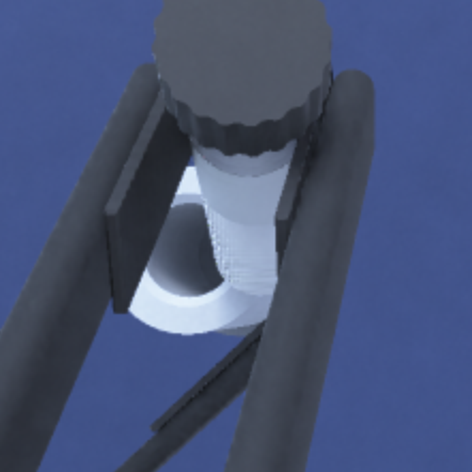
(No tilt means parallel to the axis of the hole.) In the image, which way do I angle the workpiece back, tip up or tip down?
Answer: Tip up

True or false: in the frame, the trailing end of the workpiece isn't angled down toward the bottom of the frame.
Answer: True

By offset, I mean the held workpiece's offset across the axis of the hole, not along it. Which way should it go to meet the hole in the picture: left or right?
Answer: Left

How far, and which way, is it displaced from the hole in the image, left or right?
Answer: 9.0 mm right

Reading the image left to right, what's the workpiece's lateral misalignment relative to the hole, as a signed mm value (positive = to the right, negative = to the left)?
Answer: +9.0 mm

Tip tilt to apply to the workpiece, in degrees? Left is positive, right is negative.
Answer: -7°

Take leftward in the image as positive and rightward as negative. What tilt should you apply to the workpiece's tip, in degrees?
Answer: -7°

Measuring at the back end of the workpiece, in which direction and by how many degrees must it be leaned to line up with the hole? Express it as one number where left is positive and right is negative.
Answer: +7°
